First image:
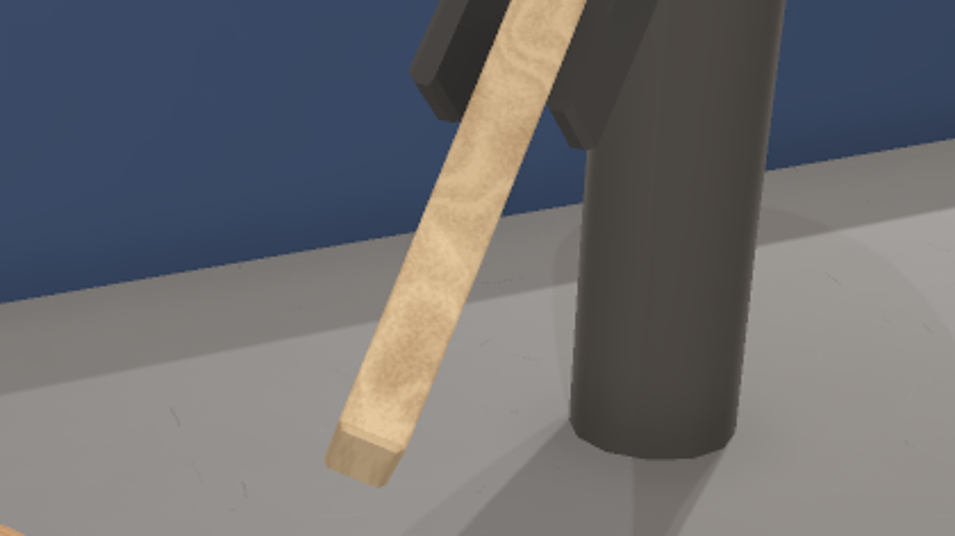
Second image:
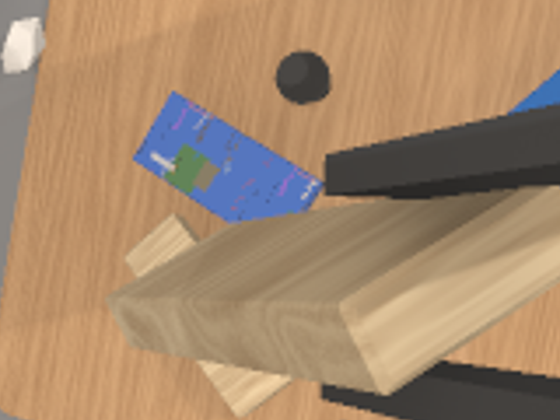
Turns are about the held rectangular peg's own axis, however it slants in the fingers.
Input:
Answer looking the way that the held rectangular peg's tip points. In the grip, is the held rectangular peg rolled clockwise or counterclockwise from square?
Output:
Counterclockwise

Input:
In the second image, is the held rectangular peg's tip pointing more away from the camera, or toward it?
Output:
Away

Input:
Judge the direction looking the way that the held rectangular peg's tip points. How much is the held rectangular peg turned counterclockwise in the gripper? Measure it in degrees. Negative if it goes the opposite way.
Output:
30

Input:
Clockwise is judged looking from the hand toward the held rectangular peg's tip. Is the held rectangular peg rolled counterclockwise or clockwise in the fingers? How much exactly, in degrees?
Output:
Counterclockwise, 30°

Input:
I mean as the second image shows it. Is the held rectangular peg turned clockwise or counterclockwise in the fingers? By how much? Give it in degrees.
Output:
Counterclockwise, 30°
